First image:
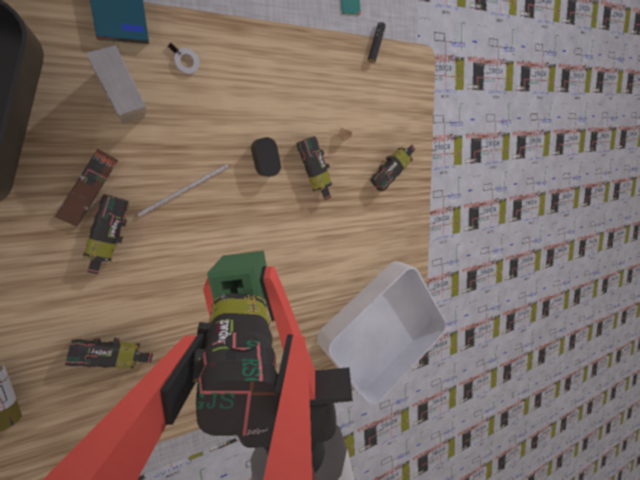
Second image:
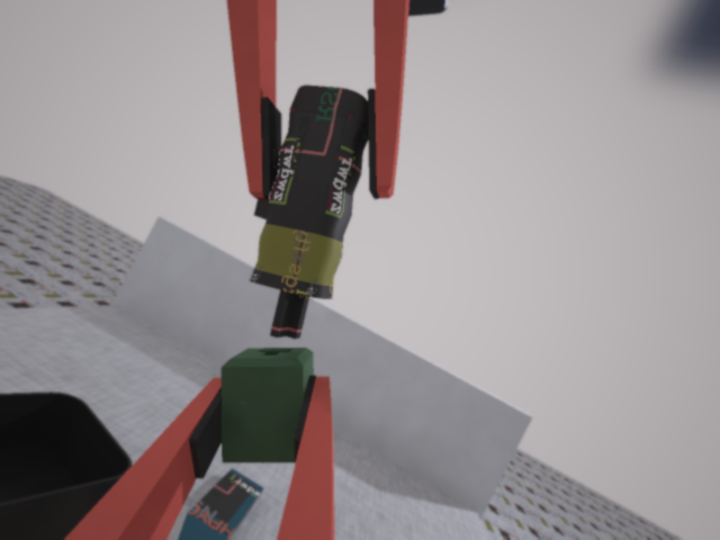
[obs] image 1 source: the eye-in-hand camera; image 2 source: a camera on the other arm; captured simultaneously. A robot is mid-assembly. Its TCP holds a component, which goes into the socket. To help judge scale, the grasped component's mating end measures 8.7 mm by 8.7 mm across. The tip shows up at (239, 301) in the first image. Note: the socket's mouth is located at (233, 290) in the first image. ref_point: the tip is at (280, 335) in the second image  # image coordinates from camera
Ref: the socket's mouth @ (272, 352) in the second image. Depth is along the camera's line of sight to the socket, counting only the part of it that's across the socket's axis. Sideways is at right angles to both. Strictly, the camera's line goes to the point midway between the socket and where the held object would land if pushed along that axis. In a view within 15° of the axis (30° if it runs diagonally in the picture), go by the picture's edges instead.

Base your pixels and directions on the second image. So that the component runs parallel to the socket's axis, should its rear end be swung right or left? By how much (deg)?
left, 14°

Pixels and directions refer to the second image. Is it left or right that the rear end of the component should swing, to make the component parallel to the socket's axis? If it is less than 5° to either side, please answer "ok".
left

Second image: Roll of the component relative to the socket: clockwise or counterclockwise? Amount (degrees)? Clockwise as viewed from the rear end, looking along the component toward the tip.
clockwise, 17°

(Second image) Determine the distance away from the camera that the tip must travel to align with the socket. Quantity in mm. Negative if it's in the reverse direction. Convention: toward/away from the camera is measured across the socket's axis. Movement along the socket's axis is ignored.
5

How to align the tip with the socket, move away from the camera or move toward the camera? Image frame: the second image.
away

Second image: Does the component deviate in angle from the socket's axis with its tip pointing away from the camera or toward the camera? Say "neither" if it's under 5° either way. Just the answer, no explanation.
neither
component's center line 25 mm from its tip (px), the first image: (239, 327)
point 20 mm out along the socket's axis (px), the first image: (221, 309)
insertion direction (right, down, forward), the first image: [0.03, -0.28, 0.96]
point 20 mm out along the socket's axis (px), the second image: (271, 286)
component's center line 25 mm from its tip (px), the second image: (299, 254)
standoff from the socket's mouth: 6 mm
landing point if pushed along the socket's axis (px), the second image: (280, 354)
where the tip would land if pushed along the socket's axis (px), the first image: (242, 296)
